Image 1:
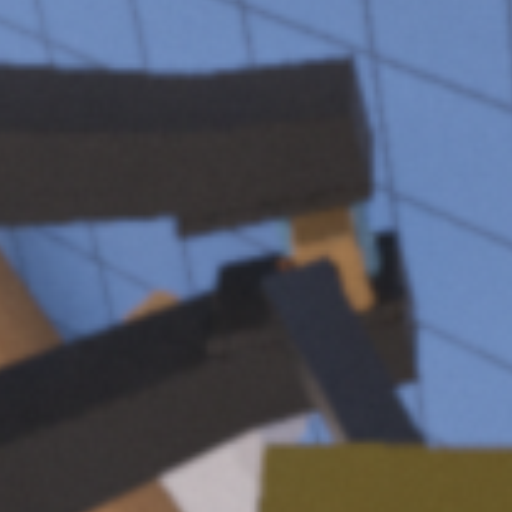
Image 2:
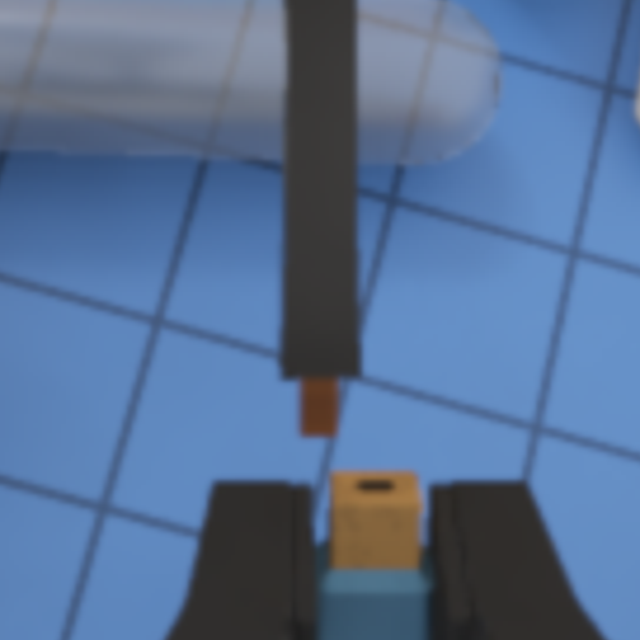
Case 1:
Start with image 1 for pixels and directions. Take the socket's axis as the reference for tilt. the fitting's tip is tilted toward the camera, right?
no

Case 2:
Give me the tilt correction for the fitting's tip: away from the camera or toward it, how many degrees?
Toward the camera, 1.5°

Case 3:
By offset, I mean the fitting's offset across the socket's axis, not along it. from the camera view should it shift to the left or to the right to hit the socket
to the right

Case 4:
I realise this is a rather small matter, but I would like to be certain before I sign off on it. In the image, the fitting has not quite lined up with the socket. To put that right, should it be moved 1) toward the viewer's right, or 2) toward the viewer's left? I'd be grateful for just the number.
1

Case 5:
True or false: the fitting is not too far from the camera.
True

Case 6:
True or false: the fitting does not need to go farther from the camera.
False

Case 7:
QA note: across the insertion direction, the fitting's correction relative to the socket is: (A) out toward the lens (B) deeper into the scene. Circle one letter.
B

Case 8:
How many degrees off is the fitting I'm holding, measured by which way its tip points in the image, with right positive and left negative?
-9.5°
